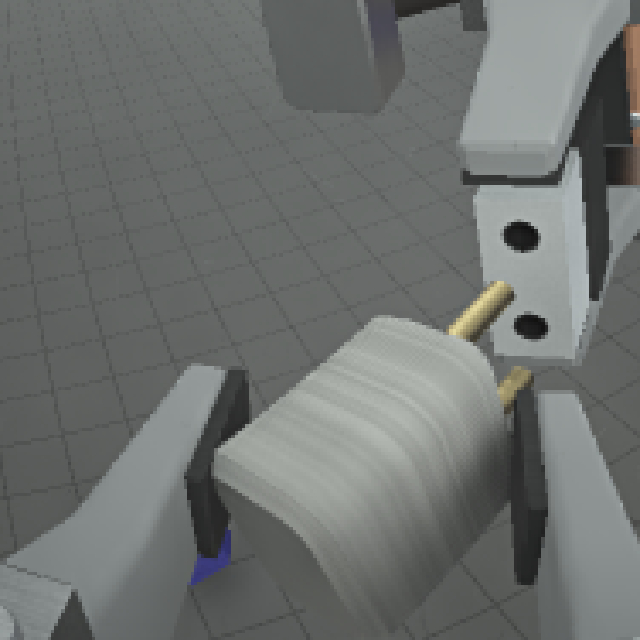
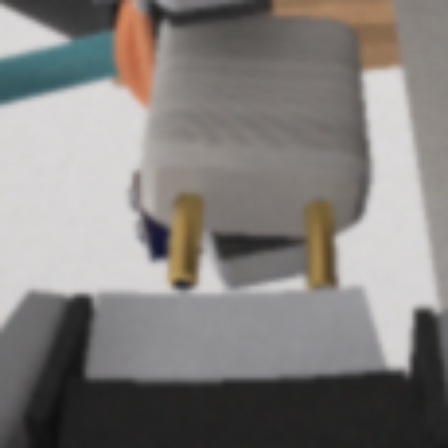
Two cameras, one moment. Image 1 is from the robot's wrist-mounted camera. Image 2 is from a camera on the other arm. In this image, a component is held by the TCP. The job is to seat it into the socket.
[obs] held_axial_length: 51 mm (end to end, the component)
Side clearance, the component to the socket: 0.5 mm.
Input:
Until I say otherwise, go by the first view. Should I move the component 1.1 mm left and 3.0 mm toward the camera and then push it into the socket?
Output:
No. Tilt the component's back end 17° right and 11° toward the camera, pivoting on its tip. Roll it 3° clockwise, as seen from its back end. Then make that move, and push it straight in.
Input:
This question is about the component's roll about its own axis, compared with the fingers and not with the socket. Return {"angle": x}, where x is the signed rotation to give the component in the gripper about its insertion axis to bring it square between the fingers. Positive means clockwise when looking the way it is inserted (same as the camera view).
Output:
{"angle": 17}
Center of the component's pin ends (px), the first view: x=515, y=333
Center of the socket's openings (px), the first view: x=526, y=283
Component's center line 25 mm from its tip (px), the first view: x=417, y=440
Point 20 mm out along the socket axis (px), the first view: x=496, y=362
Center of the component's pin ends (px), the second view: x=252, y=289
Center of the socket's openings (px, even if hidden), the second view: x=231, y=332
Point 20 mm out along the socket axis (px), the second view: x=225, y=248
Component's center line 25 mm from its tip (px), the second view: x=255, y=159
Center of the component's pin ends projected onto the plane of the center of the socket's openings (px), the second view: x=257, y=331
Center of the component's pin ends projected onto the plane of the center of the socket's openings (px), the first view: x=527, y=298
